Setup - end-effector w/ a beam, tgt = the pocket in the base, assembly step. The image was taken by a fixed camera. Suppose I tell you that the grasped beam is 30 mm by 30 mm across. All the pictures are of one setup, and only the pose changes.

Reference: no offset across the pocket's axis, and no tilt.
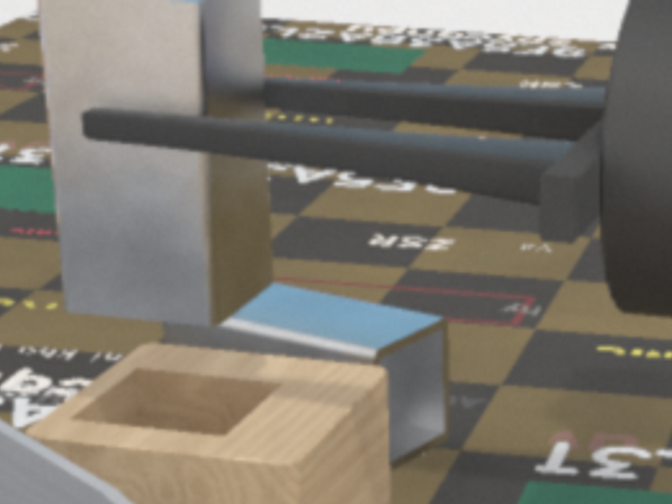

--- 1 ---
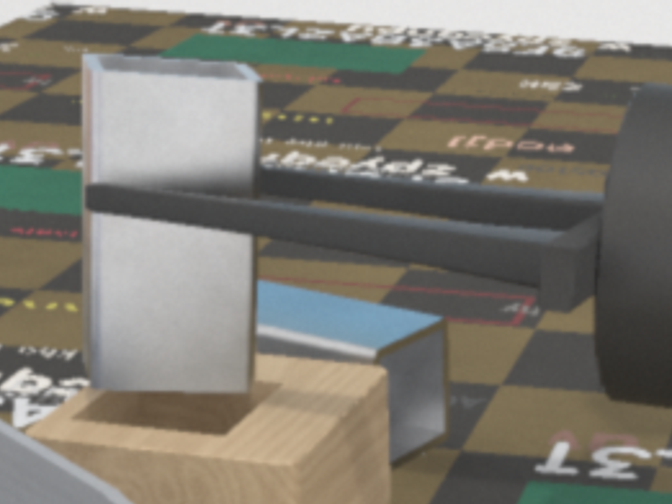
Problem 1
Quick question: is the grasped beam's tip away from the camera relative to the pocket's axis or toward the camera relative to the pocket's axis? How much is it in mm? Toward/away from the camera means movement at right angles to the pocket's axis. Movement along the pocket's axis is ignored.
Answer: 3 mm away
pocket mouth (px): (179, 400)
